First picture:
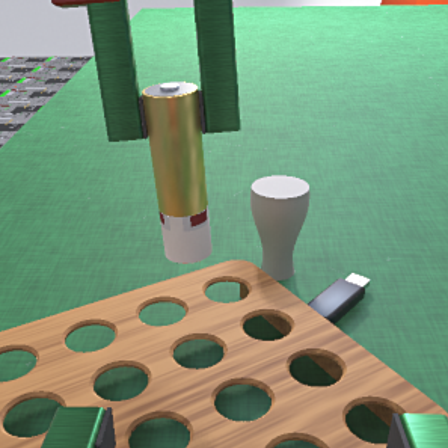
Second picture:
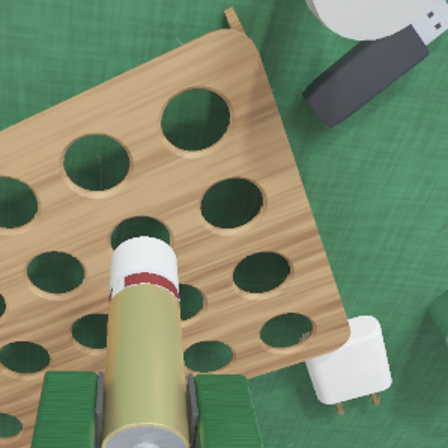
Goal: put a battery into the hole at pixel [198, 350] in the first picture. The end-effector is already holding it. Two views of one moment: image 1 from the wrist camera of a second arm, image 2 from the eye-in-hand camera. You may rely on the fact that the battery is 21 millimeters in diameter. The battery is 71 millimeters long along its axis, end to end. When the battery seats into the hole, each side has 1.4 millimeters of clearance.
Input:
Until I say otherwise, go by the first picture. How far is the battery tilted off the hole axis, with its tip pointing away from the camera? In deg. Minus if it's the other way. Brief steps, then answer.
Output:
Tip at (188, 252)
50 mm back along its center line: (175, 141)
If it were straight, that would be at (181, 140)
The difference has a component of 0.5 px towards the camera
At about 0.82 px/mm, that's 0.5 / 0.82 = 0.6 mm
Its rear end leans asin(0.6 / 50) = 1° that way, so its tip points away from the camera
Answer: 1
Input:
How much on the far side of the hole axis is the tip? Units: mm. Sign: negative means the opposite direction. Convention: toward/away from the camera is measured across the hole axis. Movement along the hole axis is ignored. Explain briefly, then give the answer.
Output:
The first picture: tip at (188, 252), hole at (198, 350)
The second picture: tip at (143, 262), hole at (140, 243)
Let g be the gap along the axis, d the offset away from the first picture's camera, and s the offset to the right in the first picture
s ≈ -1.5 mm
In the first picture it looks 44.0 mm out along the axis: 0.79 g + 0.62 d = 44.0
In the second picture it looks 6.1 mm out along the axis: 0.6 g - 0.79 d + 0.08 s = 6.1
Solving: g = 38.8 mm, d = 21.6 mm
Answer: 21.6
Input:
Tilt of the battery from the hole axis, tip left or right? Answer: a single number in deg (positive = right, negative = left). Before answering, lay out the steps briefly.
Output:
Tip at (188, 252)
50 mm back along its center line: (175, 141)
If it were straight, that would be at (181, 140)
The difference has a component of 5.7 px left
At about 2.53 px/mm, that's 5.7 / 2.53 = 2.3 mm
Its rear end leans asin(2.3 / 50) = 3° that way, so its tip points right
Answer: 3
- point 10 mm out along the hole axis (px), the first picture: (197, 332)
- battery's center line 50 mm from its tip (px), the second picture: (144, 384)
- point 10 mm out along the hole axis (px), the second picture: (141, 259)
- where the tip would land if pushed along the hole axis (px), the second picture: (138, 196)
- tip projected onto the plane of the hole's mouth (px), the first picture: (193, 323)
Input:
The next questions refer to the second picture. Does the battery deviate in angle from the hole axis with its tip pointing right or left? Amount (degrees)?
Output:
right, 3°
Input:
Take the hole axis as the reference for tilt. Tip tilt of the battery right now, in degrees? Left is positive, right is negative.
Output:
-3°
